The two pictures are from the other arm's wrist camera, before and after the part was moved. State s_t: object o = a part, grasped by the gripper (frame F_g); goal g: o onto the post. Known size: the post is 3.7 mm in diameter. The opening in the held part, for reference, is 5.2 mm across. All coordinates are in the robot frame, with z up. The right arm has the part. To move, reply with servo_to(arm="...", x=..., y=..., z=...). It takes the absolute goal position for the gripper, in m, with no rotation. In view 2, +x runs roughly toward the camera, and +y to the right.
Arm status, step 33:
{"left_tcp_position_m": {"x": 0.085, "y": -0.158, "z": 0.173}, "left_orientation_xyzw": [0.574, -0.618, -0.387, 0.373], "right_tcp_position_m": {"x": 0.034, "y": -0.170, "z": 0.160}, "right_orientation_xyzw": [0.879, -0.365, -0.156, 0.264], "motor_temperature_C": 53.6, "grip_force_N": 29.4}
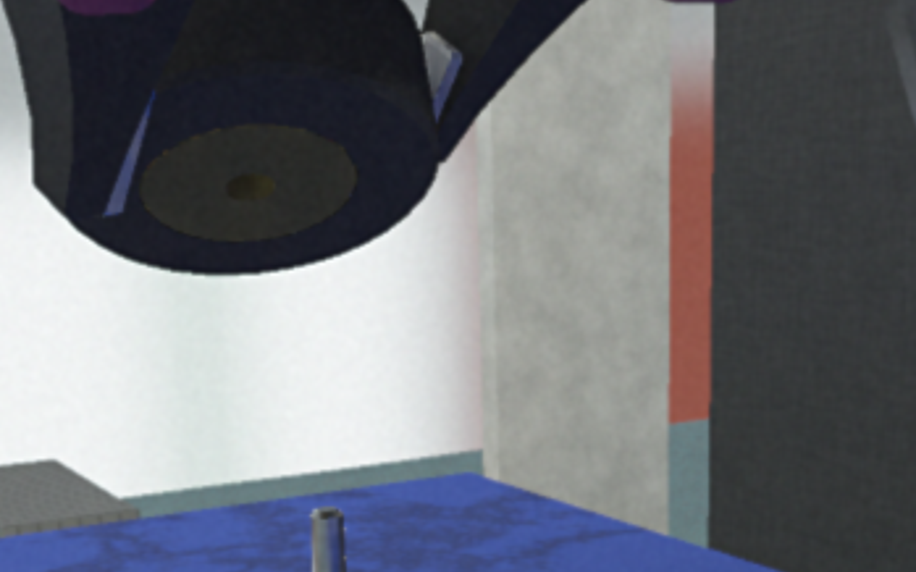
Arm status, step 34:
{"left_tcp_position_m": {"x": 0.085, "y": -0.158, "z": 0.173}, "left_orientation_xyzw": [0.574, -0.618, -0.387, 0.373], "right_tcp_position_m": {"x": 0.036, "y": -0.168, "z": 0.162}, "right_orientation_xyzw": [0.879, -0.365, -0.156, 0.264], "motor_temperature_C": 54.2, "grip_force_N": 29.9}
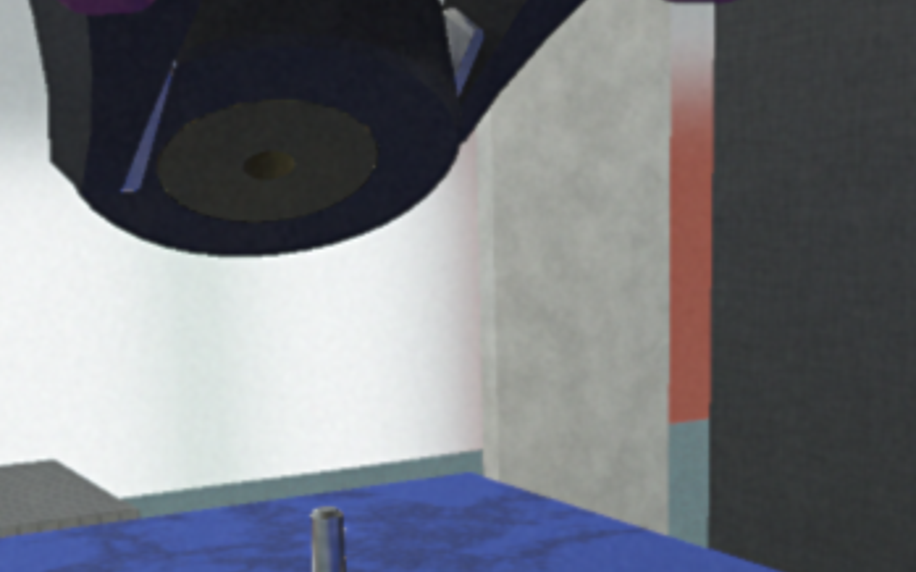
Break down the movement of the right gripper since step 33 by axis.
{"x": 0.002, "y": 0.002, "z": 0.002}

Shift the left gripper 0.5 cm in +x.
servo_to(arm="left", x=0.090, y=-0.158, z=0.173)

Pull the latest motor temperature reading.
54.2 C
